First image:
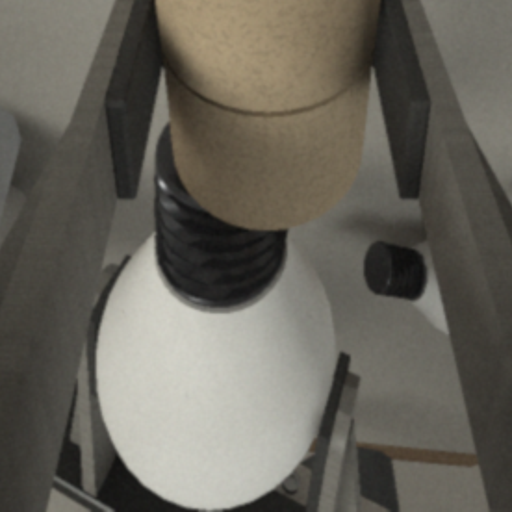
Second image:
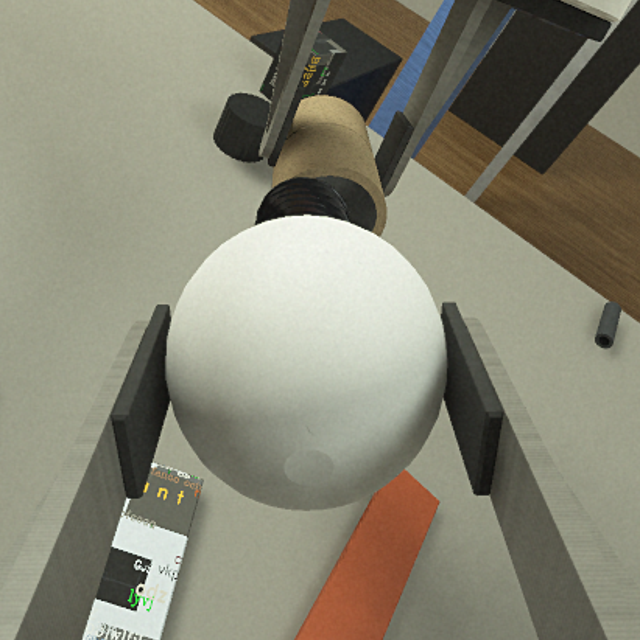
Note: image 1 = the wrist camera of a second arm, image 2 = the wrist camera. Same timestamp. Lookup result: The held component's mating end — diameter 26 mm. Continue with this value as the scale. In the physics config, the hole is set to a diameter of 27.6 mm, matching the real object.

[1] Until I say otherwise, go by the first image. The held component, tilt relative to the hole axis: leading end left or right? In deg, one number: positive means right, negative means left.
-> +3.5
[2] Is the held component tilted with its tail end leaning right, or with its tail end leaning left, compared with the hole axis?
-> Left
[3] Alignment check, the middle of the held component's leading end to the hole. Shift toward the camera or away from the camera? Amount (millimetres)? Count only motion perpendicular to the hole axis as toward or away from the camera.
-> Toward, 1 mm
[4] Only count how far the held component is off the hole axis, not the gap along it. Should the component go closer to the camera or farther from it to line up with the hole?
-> Closer
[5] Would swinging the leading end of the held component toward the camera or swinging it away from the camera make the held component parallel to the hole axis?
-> Toward
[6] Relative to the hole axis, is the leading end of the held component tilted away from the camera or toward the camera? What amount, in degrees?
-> Away, 7.8°
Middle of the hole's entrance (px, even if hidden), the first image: (267, 134)
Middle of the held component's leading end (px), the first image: (225, 145)
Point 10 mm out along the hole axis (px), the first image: (267, 169)
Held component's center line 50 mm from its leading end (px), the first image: (218, 323)
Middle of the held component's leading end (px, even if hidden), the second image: (302, 217)
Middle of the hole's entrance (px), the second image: (328, 217)
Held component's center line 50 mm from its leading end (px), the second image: (305, 330)
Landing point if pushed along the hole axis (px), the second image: (302, 210)
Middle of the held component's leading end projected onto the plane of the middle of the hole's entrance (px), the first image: (224, 132)
